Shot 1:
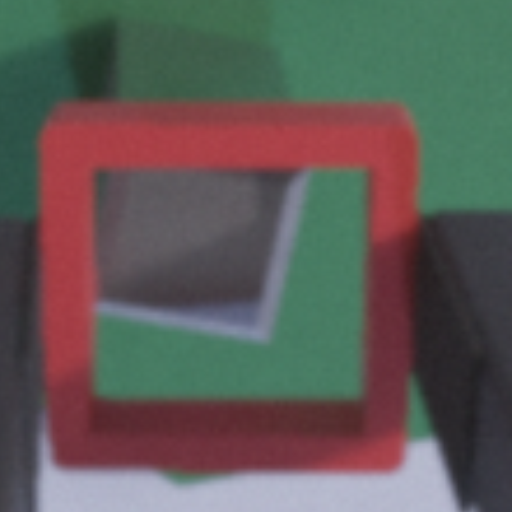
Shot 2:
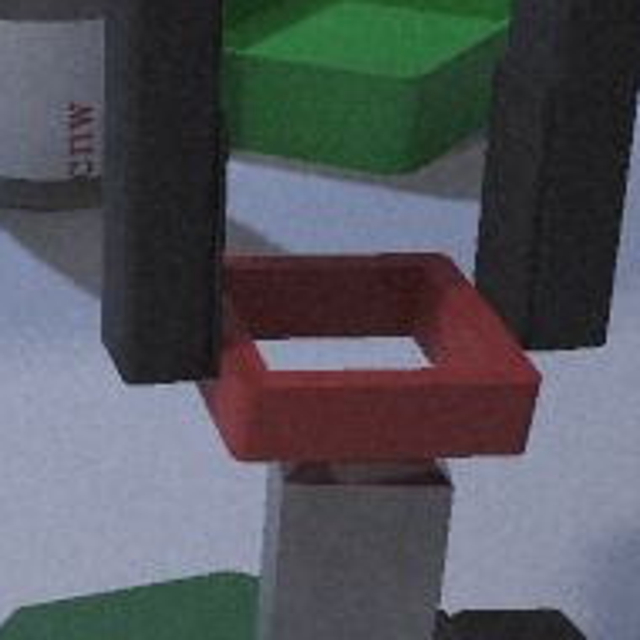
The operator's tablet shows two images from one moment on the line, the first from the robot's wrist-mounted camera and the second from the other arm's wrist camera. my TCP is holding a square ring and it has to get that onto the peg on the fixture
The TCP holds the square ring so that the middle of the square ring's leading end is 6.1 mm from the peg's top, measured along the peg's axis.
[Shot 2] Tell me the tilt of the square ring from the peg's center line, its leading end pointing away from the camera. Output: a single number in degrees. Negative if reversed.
+2.8
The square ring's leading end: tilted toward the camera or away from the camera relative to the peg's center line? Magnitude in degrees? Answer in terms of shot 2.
away, 2.8 deg
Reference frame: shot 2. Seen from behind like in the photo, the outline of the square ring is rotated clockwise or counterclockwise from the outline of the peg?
counterclockwise
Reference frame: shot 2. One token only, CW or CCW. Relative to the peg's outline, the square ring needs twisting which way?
CW
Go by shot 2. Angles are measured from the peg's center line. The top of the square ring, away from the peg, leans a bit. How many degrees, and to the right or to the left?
4.2° to the right
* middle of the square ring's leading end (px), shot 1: (229, 272)
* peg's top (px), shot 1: (195, 245)
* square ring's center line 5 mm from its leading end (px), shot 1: (228, 288)
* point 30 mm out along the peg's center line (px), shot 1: (207, 368)
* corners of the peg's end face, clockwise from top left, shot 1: (133, 157), (289, 186), (255, 329), (103, 302)
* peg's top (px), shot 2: (361, 434)
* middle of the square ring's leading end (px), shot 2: (338, 388)
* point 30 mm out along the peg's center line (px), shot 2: (383, 202)
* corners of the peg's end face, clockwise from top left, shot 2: (289, 405), (420, 407), (436, 464), (299, 462)
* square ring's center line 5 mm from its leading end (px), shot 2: (345, 352)
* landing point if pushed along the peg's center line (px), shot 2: (334, 433)
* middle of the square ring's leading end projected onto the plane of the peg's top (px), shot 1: (226, 250)
